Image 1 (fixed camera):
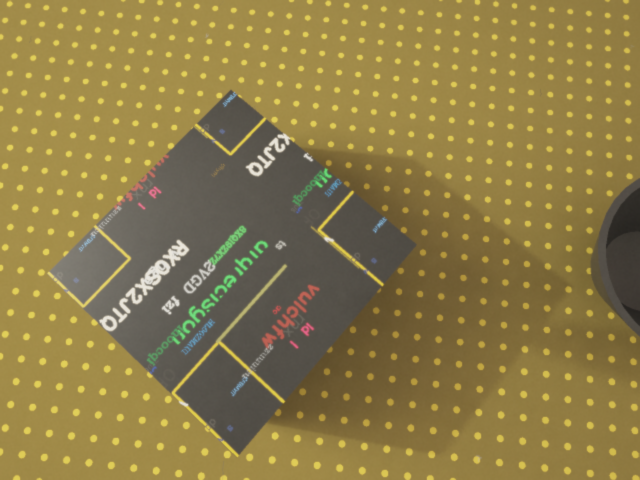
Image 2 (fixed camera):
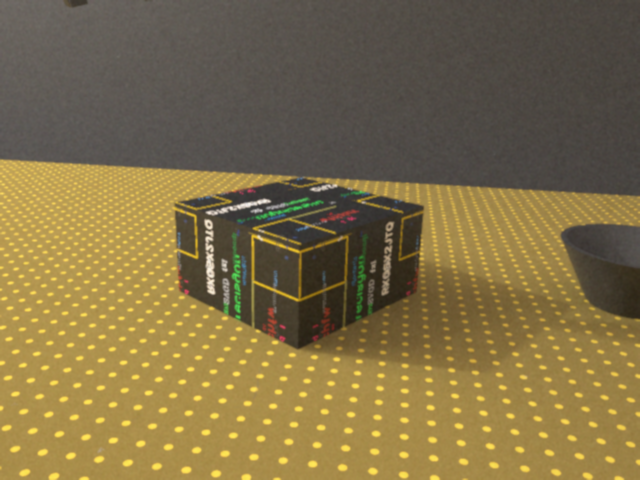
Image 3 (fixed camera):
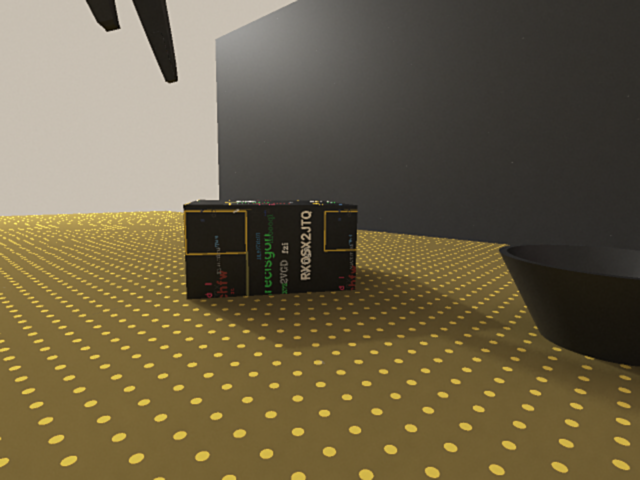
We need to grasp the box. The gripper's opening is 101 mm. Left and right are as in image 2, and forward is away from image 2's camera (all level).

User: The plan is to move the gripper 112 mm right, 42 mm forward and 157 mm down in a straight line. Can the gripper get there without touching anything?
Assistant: No
